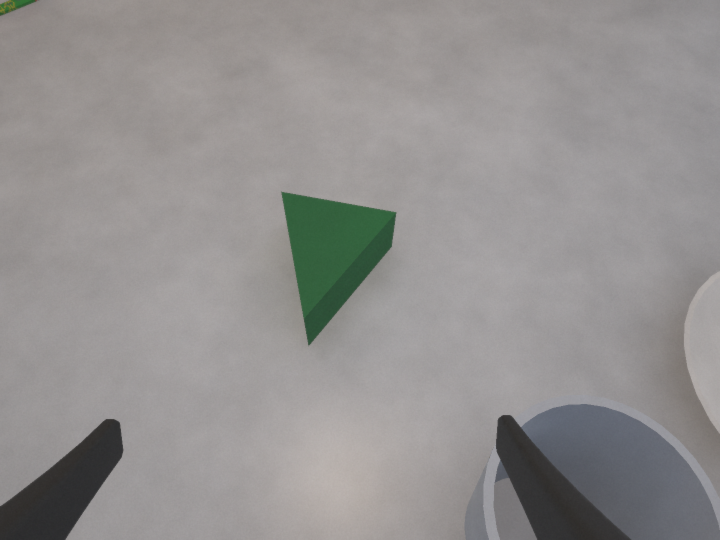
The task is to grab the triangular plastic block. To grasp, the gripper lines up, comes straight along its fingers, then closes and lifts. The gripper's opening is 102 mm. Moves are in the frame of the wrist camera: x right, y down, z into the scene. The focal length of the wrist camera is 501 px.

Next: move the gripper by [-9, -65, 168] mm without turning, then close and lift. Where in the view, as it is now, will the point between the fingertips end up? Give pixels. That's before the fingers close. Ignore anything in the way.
[322, 237]

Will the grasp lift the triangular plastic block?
Yes.
